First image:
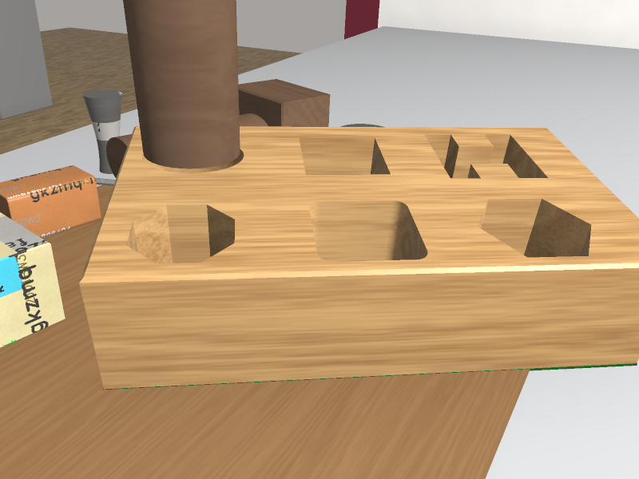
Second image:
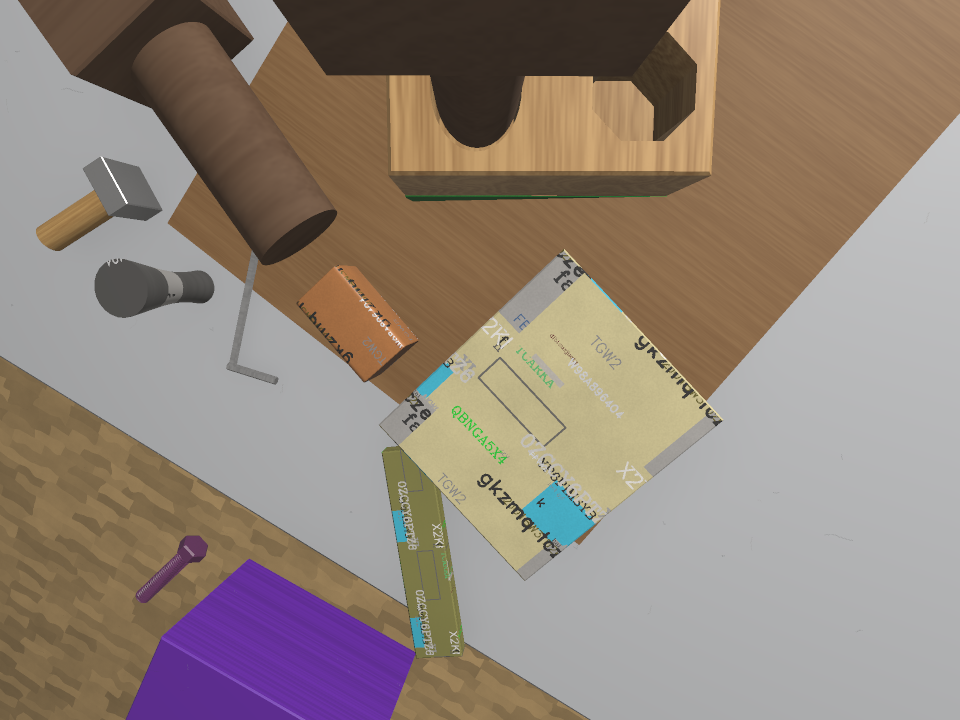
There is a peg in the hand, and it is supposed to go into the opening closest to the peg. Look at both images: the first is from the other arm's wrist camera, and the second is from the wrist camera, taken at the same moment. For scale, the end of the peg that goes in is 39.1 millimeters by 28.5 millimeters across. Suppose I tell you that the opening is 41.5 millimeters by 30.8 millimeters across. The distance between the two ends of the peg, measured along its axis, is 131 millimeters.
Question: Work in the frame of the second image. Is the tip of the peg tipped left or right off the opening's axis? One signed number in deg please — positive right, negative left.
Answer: 0
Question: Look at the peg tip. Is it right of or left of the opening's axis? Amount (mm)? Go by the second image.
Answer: 0.4 mm right
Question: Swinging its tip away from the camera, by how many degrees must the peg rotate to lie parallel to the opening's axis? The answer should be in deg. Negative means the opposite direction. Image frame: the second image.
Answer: 0
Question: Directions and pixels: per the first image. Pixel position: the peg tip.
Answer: (192, 152)
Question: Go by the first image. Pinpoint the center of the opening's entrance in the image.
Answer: (193, 155)
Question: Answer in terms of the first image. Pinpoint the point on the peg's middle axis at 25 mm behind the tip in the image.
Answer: (187, 94)
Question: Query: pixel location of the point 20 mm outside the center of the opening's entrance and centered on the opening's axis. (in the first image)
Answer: (190, 109)
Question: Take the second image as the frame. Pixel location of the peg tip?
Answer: (477, 86)
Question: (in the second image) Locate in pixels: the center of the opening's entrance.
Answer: (476, 86)
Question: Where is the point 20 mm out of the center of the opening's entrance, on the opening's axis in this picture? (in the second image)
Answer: (475, 64)
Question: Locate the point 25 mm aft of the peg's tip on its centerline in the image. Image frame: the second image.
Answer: (477, 57)
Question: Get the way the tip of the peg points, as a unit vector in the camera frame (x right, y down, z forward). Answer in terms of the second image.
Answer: [-0.01, -0.14, 0.99]
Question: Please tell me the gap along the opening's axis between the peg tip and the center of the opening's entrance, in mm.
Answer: 1.6
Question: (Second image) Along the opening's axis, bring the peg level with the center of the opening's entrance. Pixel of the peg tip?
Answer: (477, 88)
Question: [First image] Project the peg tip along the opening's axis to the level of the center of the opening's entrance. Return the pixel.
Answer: (192, 155)
